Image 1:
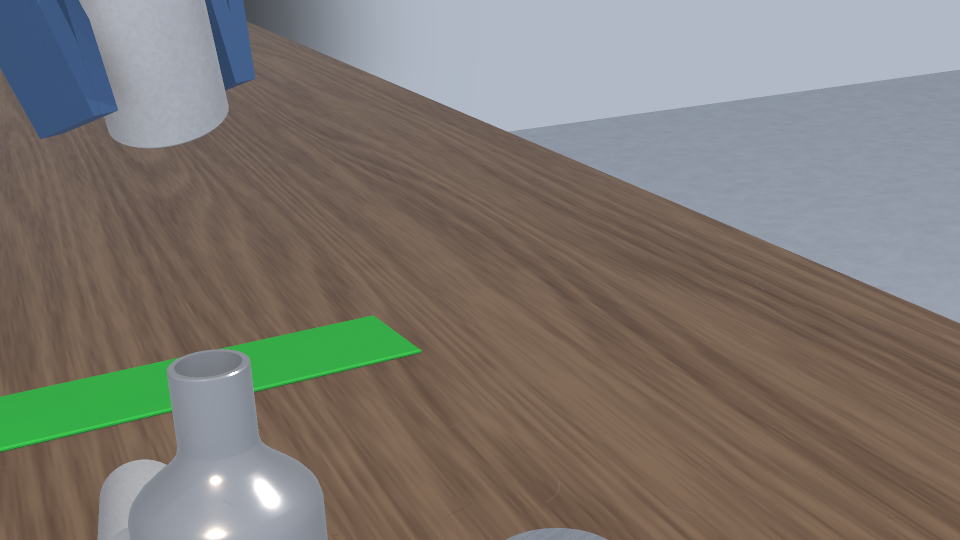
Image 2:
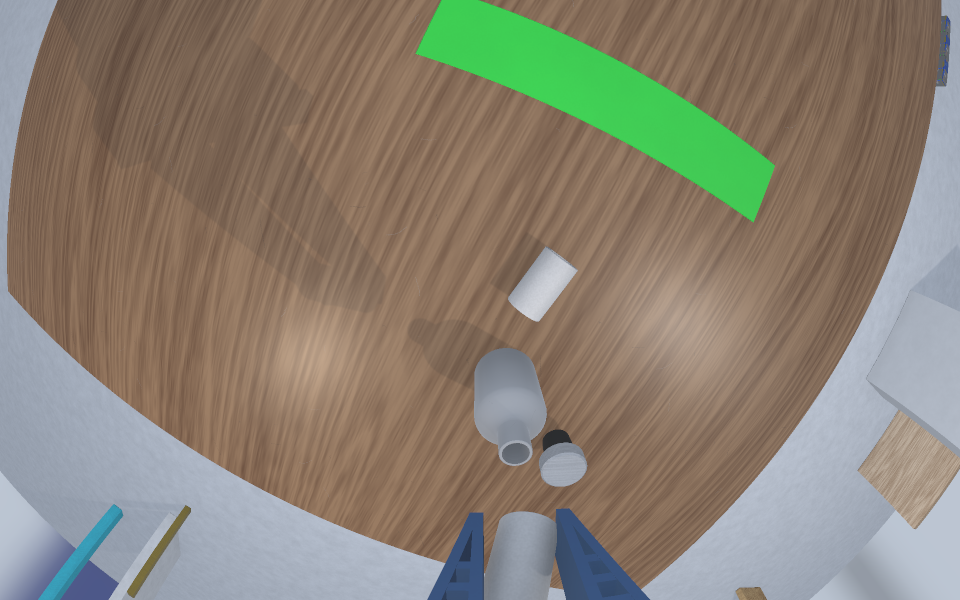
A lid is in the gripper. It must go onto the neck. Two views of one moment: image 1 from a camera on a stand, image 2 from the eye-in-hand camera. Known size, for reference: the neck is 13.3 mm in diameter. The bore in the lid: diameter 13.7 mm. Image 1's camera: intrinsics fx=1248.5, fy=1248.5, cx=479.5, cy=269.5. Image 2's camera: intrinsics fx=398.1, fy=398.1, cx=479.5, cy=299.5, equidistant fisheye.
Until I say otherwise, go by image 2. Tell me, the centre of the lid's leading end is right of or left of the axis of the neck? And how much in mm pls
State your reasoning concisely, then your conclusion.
Leading end at (528, 526), neck at (515, 453)
Gap along the axis ≈ 39.7 mm
Pushed straight on, it lands at (517, 448)
Its miss has a component of 2.6 px right
Scale that way ≈ 2.6 px/mm
Offset = 2.6 / 2.6 = 1.0 mm
So: 1.0 mm right
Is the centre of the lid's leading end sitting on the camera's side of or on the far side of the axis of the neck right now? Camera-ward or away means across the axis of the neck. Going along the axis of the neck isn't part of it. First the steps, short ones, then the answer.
Image 2: leading end at (528, 526), neck at (515, 453)
Image 1: leading end at (169, 118), neck at (208, 363)
Let g be the gap along the axis, d the offset away from image 2's camera, and s the offset to the right in image 2
s ≈ 1.0 mm
In image 2 it looks 23.7 mm out along the axis: 0.65 g + 0.76 d = 23.7
In image 1 it looks 38.0 mm out along the axis: 0.93 g - 0.26 d + 0.25 s = 38.0
Solving: g = 39.8 mm, d = -2.9 mm
So: Camera's side
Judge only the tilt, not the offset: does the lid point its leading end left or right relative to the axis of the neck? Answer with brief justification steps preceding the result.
Leading end at (528, 526)
20 mm back along its center line: (516, 583)
If it were straight, that would be at (536, 579)
The difference has a component of 20.2 px left
At about 3.68 px/mm, that's 20.2 / 3.68 = 5.5 mm
Its back end leans asin(5.5 / 20) = 16° that way, so its leading end points right
So: Right
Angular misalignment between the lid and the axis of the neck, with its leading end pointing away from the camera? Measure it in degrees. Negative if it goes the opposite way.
-8
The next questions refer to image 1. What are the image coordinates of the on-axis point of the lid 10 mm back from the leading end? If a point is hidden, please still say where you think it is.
(154, 59)
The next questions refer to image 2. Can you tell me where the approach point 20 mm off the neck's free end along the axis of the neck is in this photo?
(520, 489)
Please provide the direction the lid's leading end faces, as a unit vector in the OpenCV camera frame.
[0.24, -0.46, 0.86]
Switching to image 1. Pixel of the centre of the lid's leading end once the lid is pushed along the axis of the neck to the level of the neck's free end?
(200, 359)
